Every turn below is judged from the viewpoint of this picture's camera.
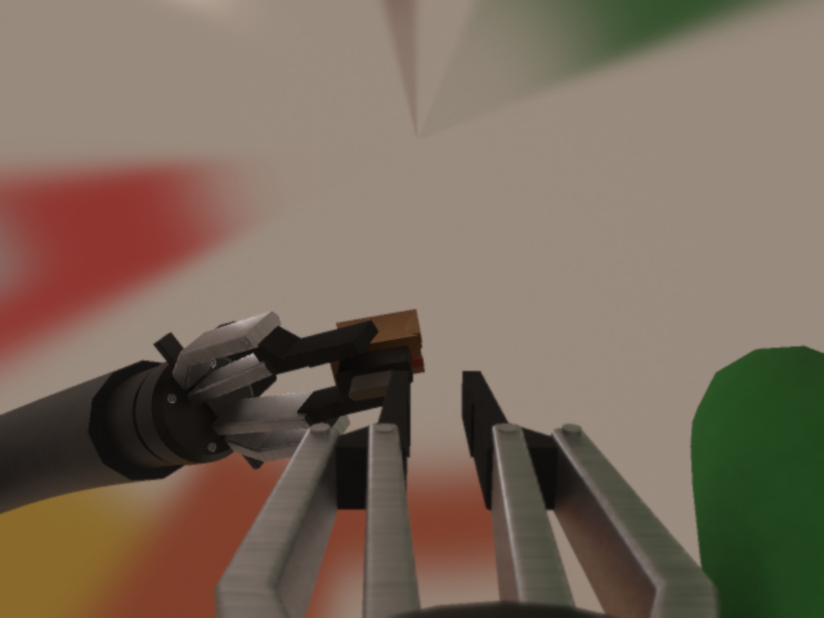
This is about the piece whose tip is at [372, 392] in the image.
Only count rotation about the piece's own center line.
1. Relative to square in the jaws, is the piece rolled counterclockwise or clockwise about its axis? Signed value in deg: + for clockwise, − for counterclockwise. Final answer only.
19
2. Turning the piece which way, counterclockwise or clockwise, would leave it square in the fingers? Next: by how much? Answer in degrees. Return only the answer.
Counterclockwise, 19 degrees
